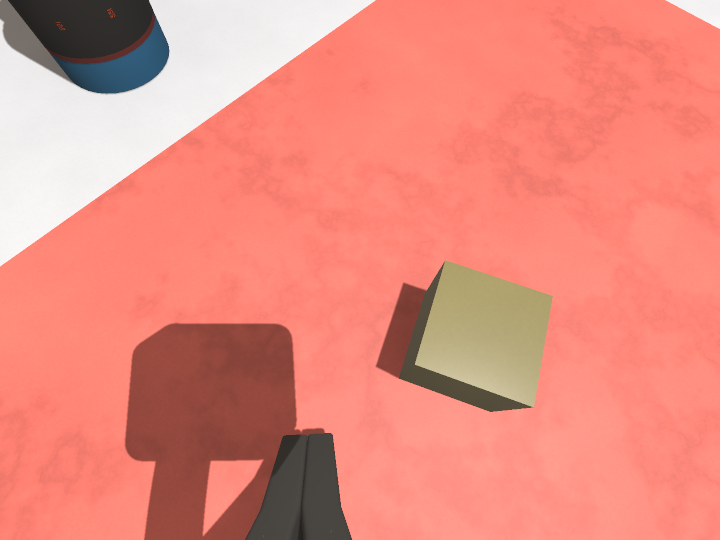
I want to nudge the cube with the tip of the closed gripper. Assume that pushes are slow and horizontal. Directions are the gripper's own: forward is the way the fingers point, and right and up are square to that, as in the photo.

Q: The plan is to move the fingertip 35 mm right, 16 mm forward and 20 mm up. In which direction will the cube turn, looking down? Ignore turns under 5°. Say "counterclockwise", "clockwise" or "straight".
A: clockwise

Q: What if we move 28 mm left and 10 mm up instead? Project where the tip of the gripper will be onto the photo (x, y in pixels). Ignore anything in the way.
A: (207, 438)
